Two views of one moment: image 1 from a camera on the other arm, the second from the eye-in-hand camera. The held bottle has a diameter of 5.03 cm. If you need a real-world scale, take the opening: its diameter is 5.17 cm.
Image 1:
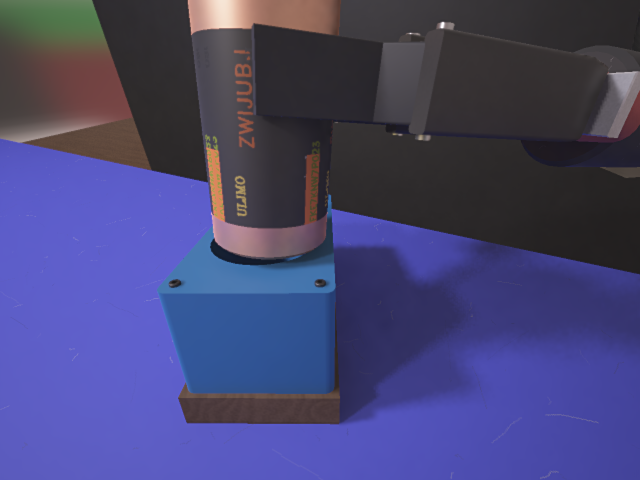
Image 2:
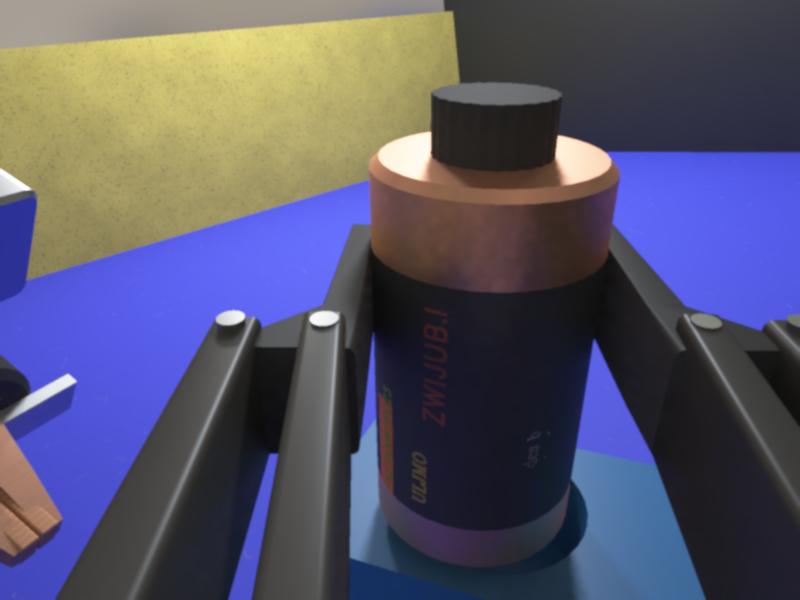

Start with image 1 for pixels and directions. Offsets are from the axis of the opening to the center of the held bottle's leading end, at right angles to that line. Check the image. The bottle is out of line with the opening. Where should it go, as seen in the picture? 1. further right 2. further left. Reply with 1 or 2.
2

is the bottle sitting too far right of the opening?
yes
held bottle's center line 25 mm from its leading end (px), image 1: [270, 182]
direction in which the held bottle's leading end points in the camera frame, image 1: [-0.05, 0.90, 0.43]
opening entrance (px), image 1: [265, 238]
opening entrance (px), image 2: [491, 499]
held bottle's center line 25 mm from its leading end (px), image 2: [475, 421]
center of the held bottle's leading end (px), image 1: [271, 236]

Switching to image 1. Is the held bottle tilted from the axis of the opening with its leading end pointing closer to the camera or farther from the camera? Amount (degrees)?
0°

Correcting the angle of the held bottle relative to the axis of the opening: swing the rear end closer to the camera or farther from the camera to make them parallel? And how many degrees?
0°

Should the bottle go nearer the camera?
No
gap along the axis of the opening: 3.6 mm
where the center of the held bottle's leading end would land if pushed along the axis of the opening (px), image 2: [469, 504]
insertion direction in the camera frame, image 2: [0.00, 0.91, 0.41]
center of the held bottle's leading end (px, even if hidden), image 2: [470, 494]
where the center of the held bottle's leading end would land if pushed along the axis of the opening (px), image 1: [272, 243]

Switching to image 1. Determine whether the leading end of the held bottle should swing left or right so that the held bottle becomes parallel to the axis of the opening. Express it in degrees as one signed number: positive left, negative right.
-4

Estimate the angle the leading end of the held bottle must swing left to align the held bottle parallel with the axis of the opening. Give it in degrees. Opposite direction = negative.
-4
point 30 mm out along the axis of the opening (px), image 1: [259, 177]
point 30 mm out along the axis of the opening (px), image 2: [498, 408]
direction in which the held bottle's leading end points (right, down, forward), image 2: [0.01, 0.88, 0.47]

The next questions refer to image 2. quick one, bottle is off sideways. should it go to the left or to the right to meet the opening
to the right

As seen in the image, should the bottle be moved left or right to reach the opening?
Right
